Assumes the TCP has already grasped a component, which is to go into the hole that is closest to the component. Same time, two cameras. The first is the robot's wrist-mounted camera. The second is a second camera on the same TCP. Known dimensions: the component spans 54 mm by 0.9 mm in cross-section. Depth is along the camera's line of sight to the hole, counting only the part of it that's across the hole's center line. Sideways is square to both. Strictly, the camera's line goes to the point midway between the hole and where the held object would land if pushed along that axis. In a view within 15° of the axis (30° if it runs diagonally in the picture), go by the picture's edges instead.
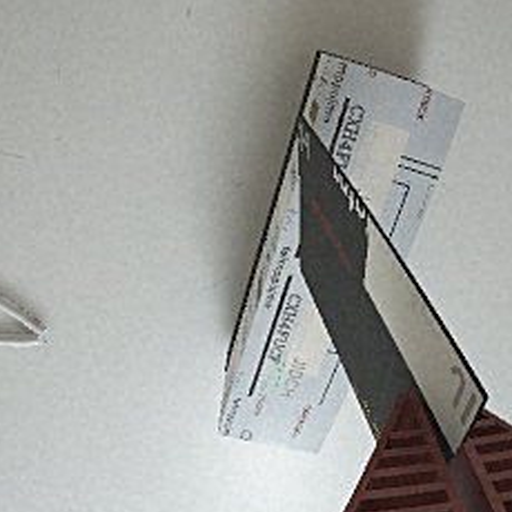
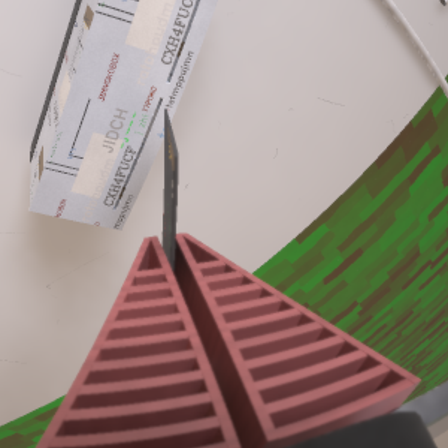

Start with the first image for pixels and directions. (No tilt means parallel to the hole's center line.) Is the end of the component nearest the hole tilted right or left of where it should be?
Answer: left

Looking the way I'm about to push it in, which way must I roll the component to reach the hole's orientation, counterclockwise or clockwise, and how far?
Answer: Clockwise, 20°.

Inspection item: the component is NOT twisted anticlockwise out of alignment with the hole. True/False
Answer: False

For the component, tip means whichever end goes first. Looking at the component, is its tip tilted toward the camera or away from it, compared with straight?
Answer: toward

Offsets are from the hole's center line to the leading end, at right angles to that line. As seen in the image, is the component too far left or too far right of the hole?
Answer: Too far left
